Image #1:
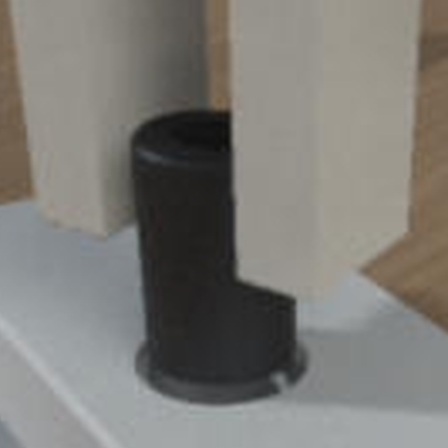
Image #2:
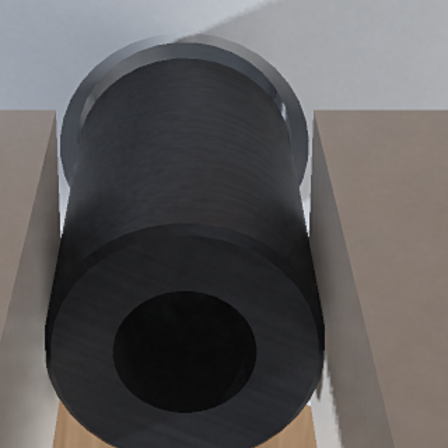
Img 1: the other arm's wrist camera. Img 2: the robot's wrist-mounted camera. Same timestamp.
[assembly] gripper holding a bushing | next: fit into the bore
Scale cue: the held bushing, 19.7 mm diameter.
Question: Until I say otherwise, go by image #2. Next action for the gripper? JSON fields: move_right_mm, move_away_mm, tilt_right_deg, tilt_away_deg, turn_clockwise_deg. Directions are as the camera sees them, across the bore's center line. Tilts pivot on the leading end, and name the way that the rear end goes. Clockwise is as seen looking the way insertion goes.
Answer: {"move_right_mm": 0.0, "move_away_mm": 0.0, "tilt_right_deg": 0, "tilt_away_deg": 0, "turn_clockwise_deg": 0}
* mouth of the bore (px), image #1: (222, 358)
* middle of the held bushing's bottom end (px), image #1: (222, 347)
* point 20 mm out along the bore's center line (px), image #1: (216, 219)
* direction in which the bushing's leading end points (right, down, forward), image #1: [-0.05, 0.82, 0.57]
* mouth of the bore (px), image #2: (184, 148)
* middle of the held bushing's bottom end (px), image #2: (184, 156)
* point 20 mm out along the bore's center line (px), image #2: (184, 266)
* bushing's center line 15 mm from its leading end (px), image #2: (184, 243)
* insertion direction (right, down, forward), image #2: [0.00, -0.32, 0.95]
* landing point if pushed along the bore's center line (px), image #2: (184, 148)
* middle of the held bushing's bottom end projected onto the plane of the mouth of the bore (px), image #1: (222, 358)
